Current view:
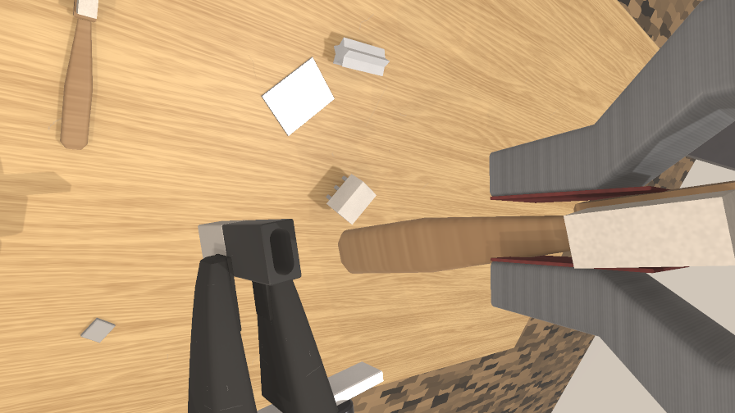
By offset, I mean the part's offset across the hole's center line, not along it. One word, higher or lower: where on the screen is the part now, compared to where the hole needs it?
higher
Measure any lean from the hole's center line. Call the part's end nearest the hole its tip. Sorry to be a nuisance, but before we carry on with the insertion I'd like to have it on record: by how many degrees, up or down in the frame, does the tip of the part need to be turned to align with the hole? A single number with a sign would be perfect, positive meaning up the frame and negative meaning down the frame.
+5°
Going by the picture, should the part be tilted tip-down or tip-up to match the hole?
tip-up
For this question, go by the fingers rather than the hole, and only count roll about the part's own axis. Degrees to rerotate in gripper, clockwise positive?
+10°
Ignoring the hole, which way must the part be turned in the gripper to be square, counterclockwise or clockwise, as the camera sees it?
It must be turned clockwise in the gripper.
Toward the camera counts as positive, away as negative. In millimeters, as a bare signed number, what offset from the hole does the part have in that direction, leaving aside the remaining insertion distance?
-17
